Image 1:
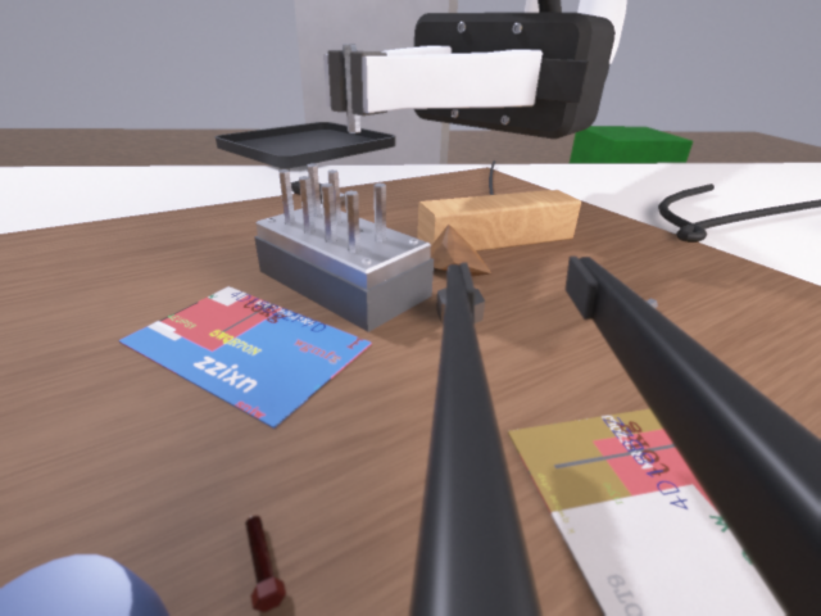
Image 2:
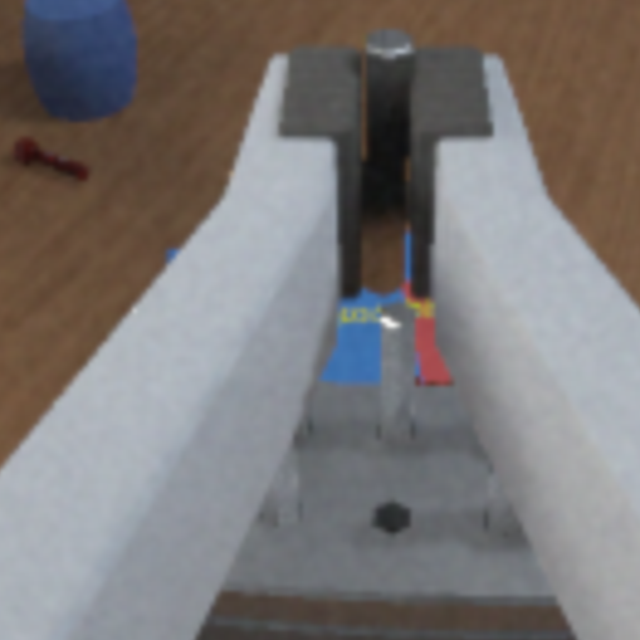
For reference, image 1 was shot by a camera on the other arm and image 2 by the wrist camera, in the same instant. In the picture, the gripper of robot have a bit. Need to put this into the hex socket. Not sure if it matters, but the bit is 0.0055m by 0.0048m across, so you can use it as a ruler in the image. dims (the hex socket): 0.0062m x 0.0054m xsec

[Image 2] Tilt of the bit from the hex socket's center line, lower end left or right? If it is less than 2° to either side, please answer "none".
none
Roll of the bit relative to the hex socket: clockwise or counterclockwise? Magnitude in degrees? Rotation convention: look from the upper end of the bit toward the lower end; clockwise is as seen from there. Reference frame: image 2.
Unclear from this view: probably between 15° clockwise and 19° counterclockwise. I'd look again from closer, or from another side.
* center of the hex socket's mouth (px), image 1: [357, 230]
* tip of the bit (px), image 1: [354, 131]
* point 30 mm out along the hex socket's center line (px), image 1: [355, 166]
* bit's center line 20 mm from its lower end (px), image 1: [351, 78]
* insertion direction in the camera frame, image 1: [-0.03, 0.85, 0.52]
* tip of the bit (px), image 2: [382, 282]
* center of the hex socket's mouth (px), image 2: [392, 517]
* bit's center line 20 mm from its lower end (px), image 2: [386, 139]
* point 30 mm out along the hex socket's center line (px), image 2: [393, 377]
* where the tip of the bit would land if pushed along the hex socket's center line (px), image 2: [383, 511]
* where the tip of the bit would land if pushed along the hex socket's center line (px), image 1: [357, 232]
